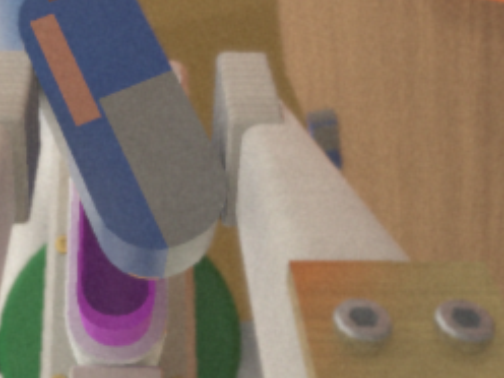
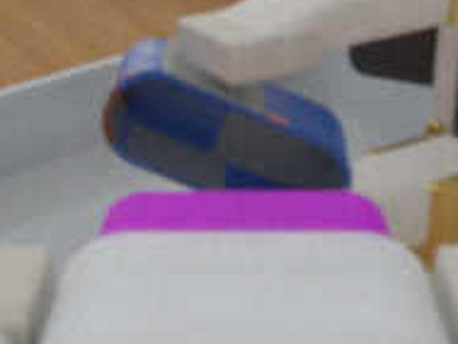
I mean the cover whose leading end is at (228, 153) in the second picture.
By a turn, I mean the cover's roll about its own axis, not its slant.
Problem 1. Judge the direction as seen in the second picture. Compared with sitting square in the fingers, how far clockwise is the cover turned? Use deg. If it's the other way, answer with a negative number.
24
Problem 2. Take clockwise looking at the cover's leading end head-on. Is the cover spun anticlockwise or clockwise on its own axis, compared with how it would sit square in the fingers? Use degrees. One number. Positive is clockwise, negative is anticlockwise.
24
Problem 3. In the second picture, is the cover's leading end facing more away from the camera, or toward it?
Toward
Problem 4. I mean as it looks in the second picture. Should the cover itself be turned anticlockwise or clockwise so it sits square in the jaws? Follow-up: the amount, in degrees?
24 deg anticlockwise
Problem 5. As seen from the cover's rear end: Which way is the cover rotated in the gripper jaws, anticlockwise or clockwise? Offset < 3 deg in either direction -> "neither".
Anticlockwise
